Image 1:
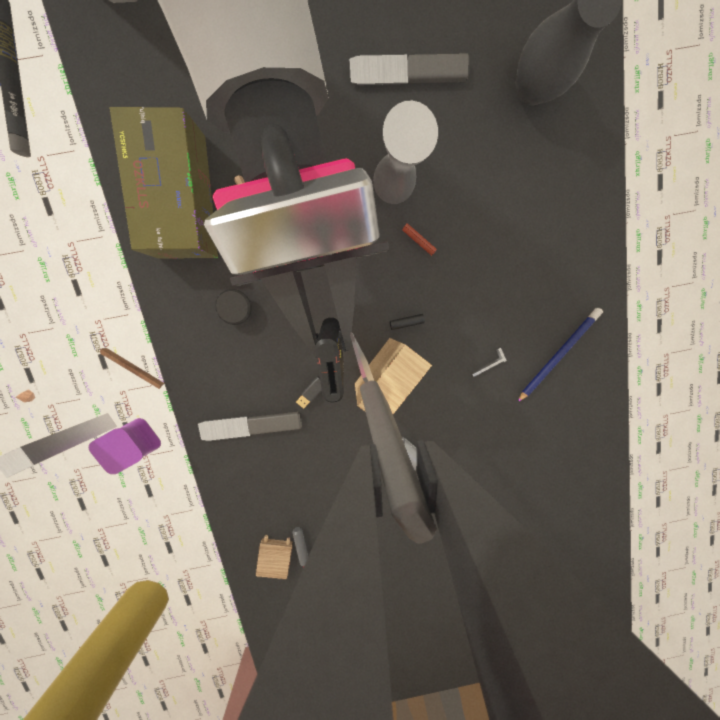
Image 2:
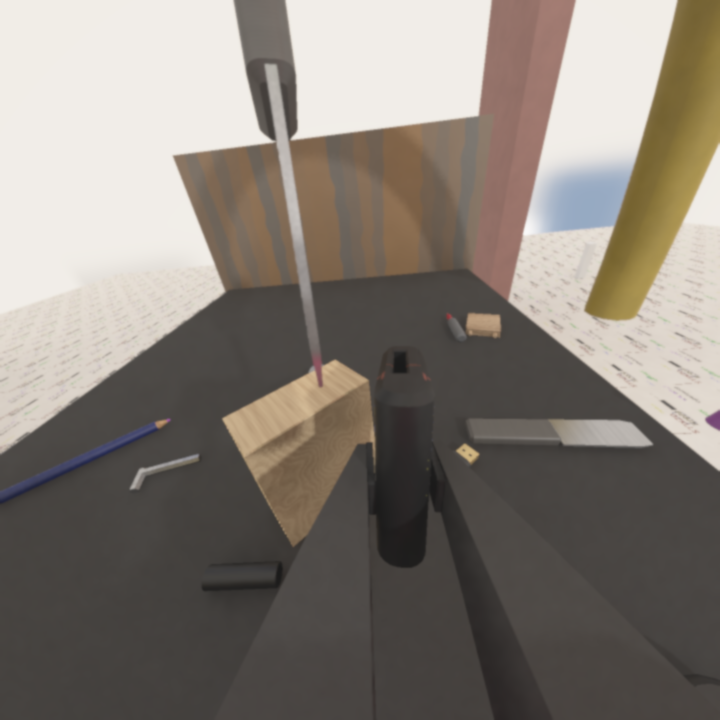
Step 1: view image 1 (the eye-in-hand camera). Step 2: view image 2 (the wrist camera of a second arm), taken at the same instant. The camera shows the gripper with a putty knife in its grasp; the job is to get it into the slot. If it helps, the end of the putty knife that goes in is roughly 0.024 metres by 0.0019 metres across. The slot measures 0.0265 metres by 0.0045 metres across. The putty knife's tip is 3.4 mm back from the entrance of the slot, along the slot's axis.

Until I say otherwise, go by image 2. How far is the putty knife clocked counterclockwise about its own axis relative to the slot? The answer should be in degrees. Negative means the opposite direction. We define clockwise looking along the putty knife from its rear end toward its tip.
21

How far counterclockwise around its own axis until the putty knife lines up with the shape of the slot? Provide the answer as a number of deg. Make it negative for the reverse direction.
-21

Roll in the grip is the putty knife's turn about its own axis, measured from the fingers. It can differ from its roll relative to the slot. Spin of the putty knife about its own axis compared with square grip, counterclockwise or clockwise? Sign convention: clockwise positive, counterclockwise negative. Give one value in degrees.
-21

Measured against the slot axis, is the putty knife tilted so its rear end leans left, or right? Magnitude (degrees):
5° left

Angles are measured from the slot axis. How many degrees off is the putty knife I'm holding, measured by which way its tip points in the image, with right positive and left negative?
5°

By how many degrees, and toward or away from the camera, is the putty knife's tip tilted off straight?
5 degrees, toward the camera.

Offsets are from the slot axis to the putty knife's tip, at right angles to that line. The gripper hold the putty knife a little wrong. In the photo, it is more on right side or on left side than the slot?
Left side

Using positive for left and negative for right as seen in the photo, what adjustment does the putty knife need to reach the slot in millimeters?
-24.2 mm

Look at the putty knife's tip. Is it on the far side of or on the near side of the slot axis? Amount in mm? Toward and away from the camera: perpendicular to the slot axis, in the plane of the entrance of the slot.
23.7 mm to the near side
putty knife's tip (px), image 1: [357, 344]
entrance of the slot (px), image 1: [331, 378]
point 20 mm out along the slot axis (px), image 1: [330, 393]
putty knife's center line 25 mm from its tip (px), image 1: [363, 362]
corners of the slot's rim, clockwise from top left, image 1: [326, 362], [332, 362], [336, 393], [331, 394]
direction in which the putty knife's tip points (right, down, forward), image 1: [-0.15, -0.49, 0.86]
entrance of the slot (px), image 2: [399, 359]
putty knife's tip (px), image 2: [318, 376]
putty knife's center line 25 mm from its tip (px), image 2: [302, 276]
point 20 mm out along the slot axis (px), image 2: [400, 300]
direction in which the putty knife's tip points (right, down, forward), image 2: [0.12, 0.97, 0.21]
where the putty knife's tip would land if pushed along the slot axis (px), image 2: [319, 388]
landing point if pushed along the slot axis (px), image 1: [357, 342]
